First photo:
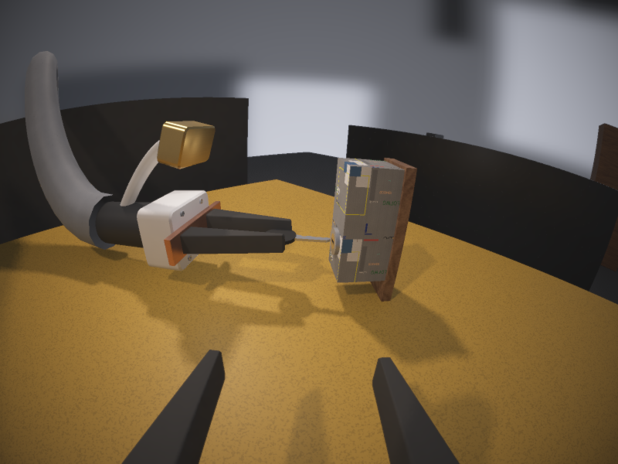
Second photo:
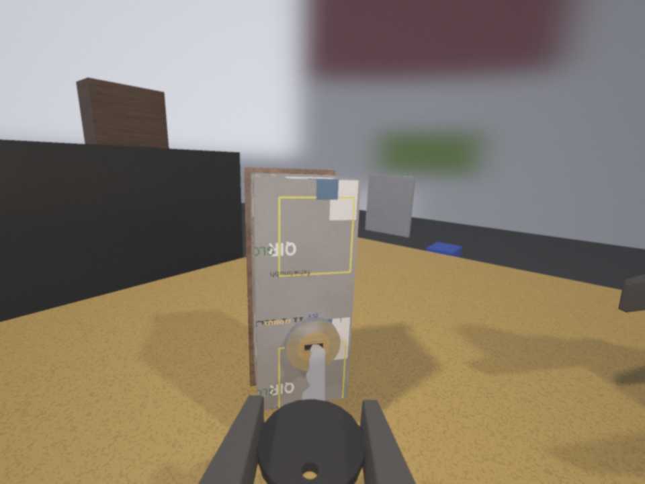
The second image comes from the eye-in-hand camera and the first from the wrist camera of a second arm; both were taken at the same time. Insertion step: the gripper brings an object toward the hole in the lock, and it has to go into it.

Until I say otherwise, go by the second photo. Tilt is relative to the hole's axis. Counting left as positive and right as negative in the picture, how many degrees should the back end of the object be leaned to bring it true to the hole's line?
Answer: -14°
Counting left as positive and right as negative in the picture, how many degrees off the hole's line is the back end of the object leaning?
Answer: 14°
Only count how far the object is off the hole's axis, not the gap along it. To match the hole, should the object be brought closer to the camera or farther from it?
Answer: Farther
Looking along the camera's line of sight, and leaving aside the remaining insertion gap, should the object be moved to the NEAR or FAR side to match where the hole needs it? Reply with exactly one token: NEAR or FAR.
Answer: FAR
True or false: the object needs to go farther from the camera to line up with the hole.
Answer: True
